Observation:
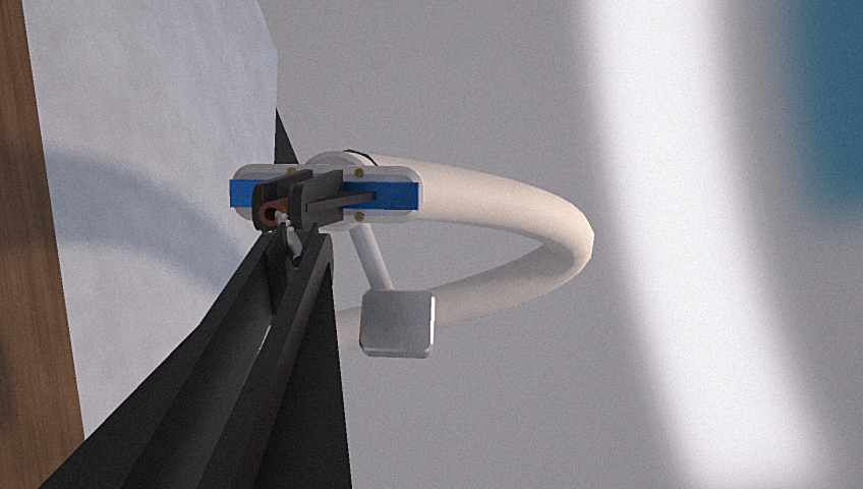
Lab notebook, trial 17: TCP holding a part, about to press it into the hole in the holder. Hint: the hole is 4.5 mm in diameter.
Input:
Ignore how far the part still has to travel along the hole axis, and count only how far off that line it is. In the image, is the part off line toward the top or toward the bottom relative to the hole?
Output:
Toward the bottom
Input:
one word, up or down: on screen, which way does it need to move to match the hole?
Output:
up
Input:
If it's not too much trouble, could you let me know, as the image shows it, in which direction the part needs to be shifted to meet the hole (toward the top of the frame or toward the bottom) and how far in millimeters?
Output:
Toward the top of the frame, 1 mm
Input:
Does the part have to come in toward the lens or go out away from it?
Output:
out
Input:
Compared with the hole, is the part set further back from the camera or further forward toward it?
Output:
Further forward
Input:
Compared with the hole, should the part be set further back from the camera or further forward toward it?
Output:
Further back
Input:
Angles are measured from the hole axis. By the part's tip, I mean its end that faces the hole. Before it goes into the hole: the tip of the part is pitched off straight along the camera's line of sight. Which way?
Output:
Away from the lens
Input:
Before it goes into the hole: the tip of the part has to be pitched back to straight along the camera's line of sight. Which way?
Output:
Toward the lens
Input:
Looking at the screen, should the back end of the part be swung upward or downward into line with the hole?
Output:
upward
